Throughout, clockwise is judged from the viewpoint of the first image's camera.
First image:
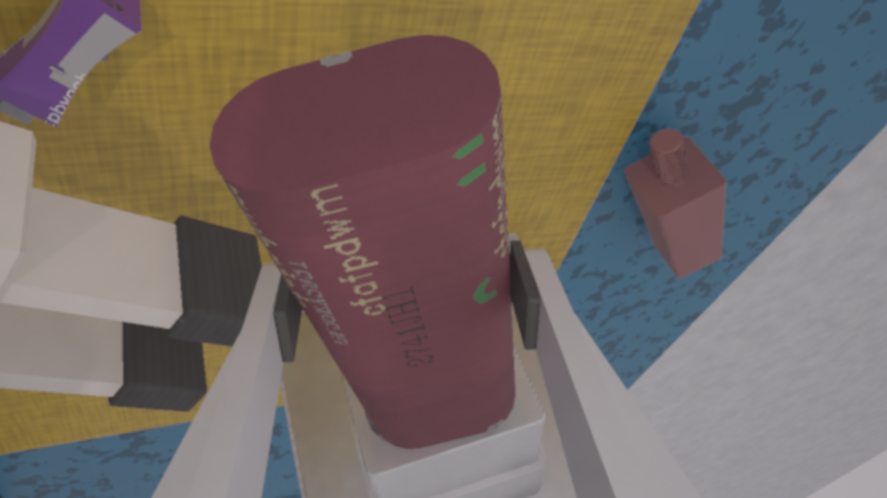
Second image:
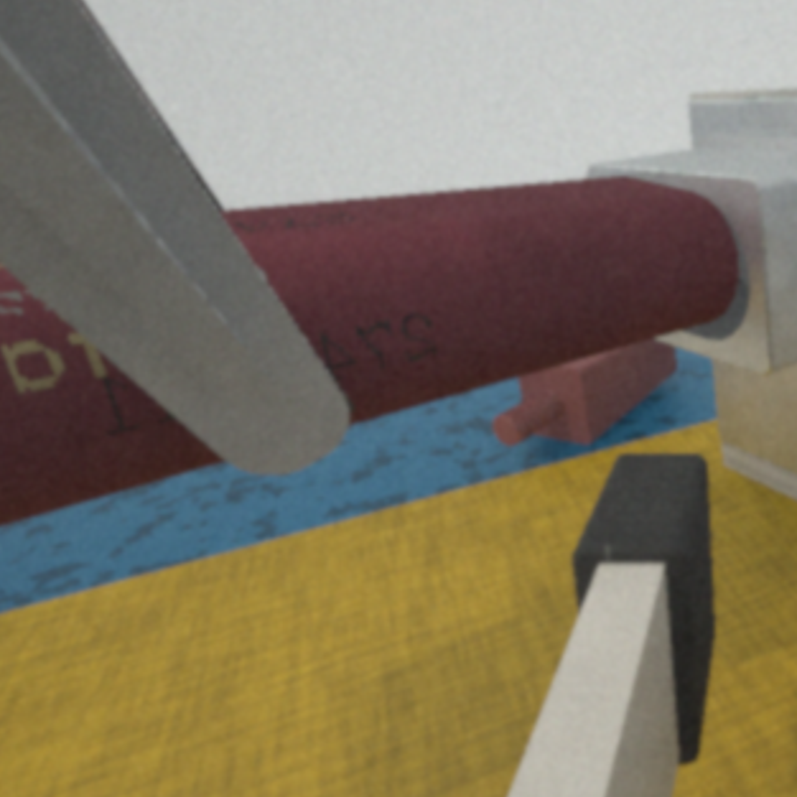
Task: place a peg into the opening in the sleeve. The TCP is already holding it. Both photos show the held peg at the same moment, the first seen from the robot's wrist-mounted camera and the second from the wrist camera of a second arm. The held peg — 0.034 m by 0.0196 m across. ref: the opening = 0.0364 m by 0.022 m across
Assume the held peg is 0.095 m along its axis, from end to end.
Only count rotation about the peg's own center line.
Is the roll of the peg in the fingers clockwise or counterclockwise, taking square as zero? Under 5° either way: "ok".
Counterclockwise

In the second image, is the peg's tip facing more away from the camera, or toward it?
Away

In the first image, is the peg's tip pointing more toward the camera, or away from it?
Away
